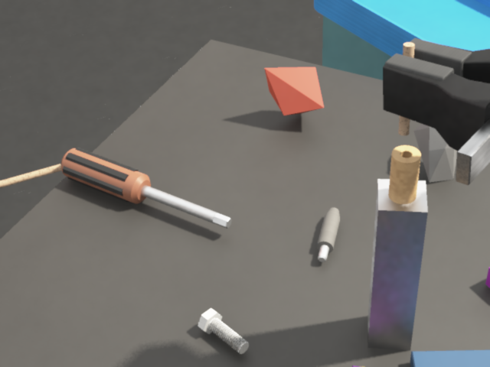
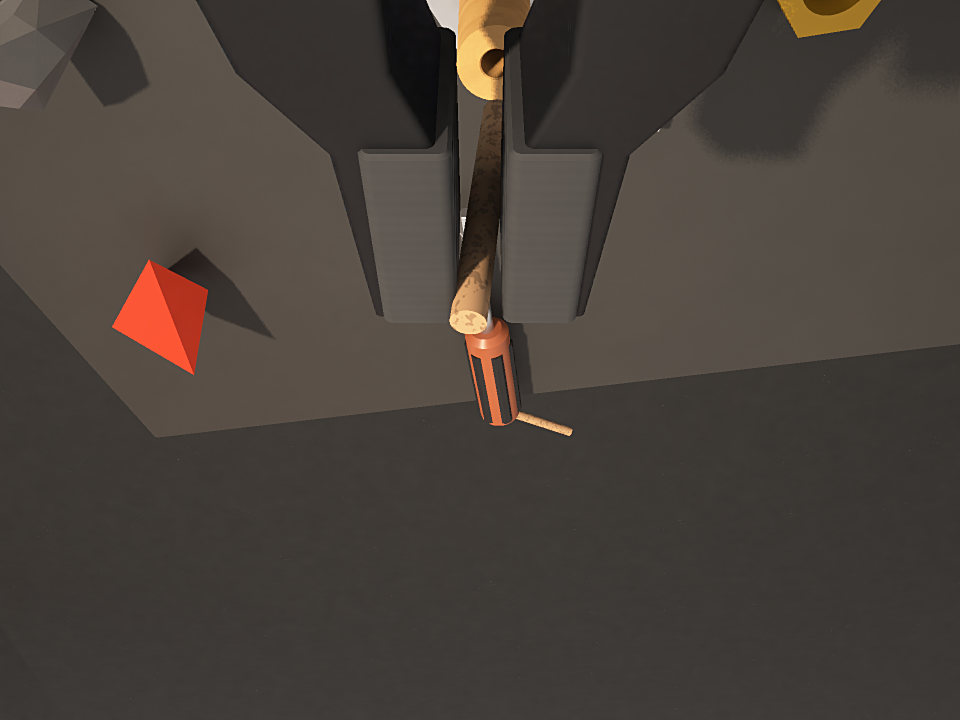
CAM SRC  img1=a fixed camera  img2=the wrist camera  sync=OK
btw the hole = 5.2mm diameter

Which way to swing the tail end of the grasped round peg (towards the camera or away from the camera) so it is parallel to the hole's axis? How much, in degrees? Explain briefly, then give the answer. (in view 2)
If it were straight, the grasped round peg would be seen about 31° from end-on
It's seen about 36° from end-on
Its tail end leans 36 - 31 = 5° away from the camera, so its tip points towards the camera
So: 5° towards
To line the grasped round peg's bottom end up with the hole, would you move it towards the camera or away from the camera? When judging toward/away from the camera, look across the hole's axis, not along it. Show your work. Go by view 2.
View 2: tip at (497, 112), hole at (496, 64)
View 1: tip at (403, 133), hole at (406, 154)
Let g be the gap along the axis, d the offset away from view 2's camera, and s the offset to the right in view 2
s ≈ 0.0 mm
In view 2 it looks 7.2 mm out along the axis: 0.47 g + 0.88 d = 7.2
In view 1 it looks 9.4 mm out along the axis: 0.79 g + 0.25 d - 0.55 s = 9.4
Solving: g = 11.2 mm, d = 2.2 mm
So: Towards
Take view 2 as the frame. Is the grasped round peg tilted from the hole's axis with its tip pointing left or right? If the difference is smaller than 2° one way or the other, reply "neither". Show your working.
Tip at (497, 112)
30 mm back along its center line: (479, 244)
If it were straight, that would be at (501, 231)
The difference has a component of 22.7 px left
At about 7.28 px/mm, that's 22.7 / 7.28 = 3.1 mm
Its tail end leans asin(3.1 / 30) = 6° that way, so its tip points right
So: Right
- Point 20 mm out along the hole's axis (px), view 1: (409, 119)
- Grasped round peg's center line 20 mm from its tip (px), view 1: (406, 94)
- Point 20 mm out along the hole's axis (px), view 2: (498, 130)
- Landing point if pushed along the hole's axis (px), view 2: (496, 76)
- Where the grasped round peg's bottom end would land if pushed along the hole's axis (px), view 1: (401, 152)
